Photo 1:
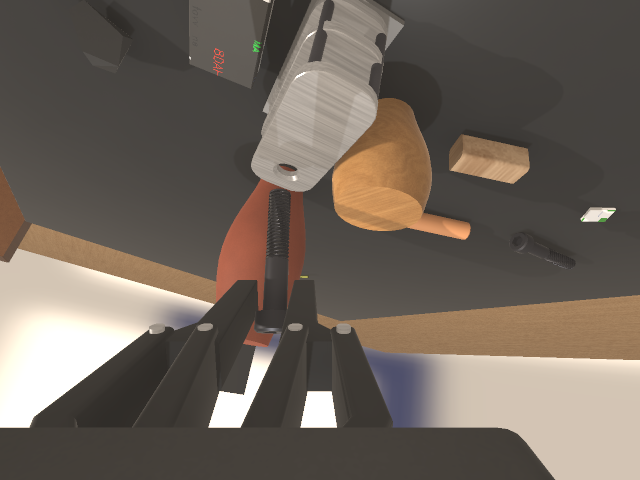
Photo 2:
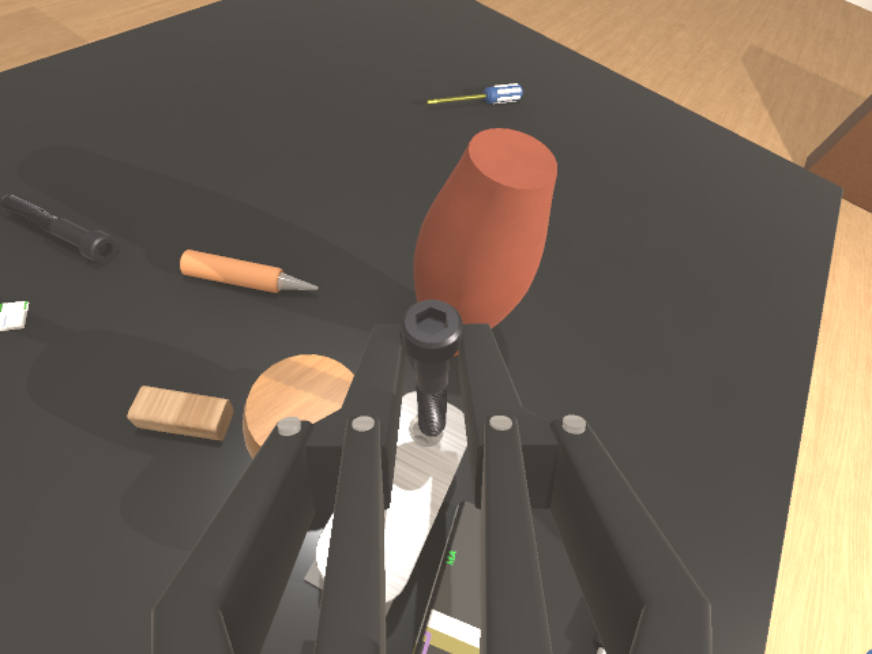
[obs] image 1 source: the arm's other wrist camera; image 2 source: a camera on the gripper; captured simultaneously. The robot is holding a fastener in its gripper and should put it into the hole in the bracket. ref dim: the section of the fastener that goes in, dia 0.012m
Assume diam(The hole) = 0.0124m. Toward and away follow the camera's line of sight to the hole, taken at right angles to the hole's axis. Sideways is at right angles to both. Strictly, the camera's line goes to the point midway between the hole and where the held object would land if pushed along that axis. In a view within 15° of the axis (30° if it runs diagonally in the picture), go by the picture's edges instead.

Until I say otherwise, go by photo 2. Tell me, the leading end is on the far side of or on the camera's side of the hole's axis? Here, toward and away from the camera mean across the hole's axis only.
Camera's side
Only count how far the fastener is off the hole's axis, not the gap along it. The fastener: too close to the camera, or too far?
Too close
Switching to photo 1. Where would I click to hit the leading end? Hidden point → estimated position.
(280, 193)
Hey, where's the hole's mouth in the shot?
(286, 172)
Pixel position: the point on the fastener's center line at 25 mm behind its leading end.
(278, 236)
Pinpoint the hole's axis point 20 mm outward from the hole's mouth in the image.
(279, 202)
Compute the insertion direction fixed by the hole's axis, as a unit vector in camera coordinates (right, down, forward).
[0.17, -0.90, 0.40]
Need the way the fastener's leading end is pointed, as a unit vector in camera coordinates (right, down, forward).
[0.00, -0.94, 0.34]
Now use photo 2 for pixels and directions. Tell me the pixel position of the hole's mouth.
(426, 429)
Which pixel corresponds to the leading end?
(432, 424)
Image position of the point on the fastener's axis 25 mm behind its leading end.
(432, 396)
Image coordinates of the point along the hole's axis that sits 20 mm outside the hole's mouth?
(433, 413)
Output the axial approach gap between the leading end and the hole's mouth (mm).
16.3
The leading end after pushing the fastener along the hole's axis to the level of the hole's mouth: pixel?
(426, 436)
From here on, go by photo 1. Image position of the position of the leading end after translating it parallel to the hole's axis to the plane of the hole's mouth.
(286, 168)
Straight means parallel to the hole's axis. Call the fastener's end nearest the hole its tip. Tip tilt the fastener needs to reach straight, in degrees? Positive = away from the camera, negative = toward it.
+2°
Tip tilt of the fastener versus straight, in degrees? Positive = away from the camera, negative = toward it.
-2°
